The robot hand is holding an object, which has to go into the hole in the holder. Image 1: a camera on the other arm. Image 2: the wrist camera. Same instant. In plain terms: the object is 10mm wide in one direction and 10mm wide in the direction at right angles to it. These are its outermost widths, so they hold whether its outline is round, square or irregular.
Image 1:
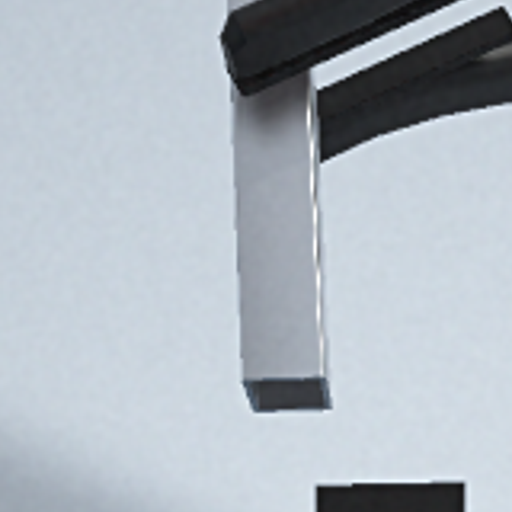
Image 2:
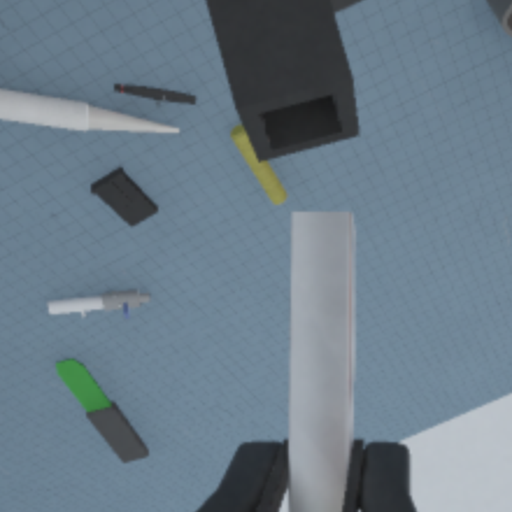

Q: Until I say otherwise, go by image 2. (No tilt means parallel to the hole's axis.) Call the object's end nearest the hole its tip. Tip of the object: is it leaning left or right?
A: Right.
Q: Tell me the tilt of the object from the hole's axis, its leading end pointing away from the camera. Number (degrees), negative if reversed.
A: -1
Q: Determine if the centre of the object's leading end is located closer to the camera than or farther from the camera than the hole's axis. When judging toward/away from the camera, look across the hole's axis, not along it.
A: Farther
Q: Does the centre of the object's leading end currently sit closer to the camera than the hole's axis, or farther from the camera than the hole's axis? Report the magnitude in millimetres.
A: 12.1 mm farther
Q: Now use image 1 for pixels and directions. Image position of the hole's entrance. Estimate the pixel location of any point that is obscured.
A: (391, 486)
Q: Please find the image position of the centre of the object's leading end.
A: (288, 395)
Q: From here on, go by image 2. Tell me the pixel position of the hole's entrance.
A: (302, 123)
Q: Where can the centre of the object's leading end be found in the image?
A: (324, 222)
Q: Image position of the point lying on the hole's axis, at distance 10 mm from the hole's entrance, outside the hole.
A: (319, 183)
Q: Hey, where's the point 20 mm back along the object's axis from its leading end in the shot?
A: (323, 339)
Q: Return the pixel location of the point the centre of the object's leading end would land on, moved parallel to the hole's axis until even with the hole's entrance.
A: (306, 159)
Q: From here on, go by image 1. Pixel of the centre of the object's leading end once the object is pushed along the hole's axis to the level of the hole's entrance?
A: (293, 489)
